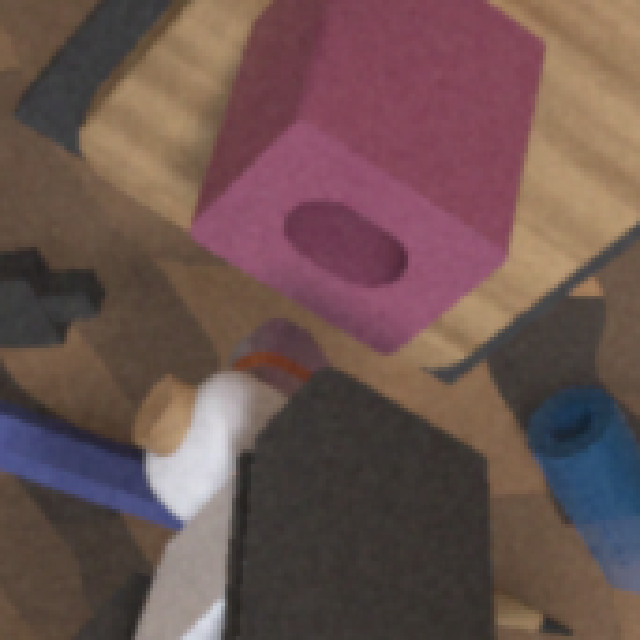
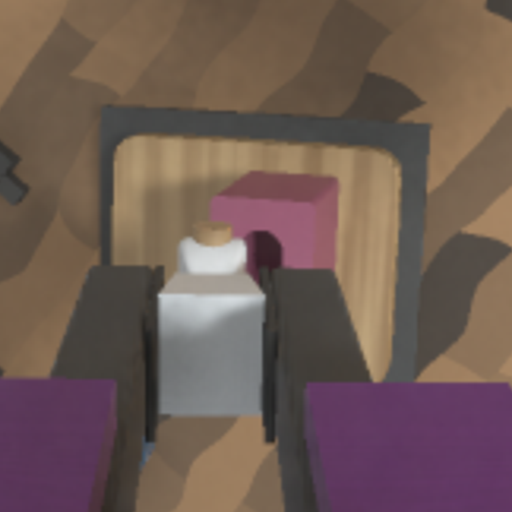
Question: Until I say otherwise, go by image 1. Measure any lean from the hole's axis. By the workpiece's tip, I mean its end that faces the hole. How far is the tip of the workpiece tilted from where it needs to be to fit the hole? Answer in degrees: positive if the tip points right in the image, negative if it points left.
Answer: -7°

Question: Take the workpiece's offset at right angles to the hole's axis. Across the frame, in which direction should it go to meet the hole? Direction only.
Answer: right

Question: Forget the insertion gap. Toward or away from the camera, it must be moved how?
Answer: Toward the camera

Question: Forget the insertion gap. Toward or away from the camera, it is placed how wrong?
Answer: Too far away from the camera

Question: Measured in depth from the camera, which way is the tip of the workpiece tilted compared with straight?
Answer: Away from the camera
